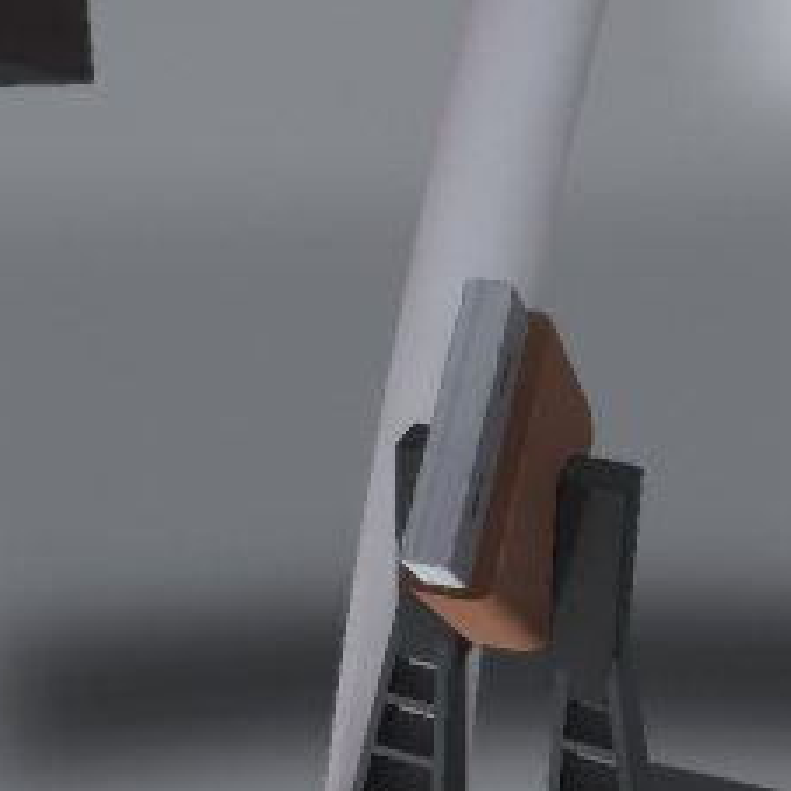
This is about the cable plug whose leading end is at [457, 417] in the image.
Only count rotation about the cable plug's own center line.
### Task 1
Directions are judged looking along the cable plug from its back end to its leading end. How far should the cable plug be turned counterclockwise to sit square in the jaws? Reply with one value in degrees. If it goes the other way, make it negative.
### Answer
+3
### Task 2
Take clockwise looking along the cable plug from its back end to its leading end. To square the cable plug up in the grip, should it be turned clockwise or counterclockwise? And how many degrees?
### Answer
3° counterclockwise
